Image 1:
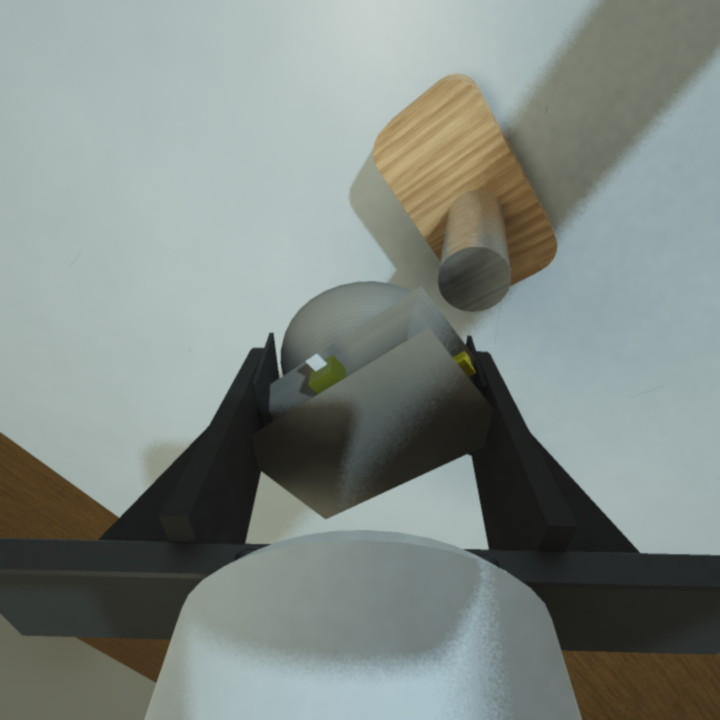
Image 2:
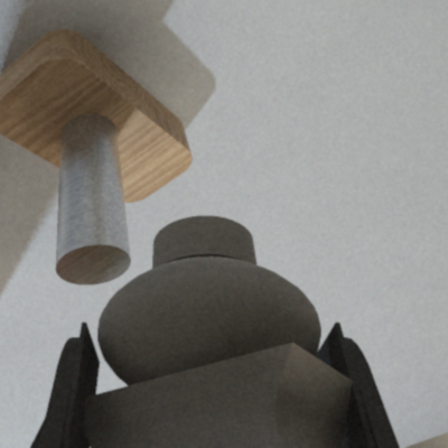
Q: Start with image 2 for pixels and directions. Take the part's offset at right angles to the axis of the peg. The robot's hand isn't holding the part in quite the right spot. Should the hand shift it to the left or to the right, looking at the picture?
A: It should shift it to the left.
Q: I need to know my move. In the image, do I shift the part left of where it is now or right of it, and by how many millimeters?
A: Left of it, 32 mm
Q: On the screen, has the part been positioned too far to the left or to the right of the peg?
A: It has been positioned too far to the right.
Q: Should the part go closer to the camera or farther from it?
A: Farther
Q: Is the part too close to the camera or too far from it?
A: Too close
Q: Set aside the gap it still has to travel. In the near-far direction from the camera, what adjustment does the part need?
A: Move it farther from the camera.
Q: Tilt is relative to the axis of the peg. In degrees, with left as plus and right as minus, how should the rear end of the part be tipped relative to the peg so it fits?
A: -10°
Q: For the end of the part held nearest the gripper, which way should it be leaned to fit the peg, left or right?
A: right
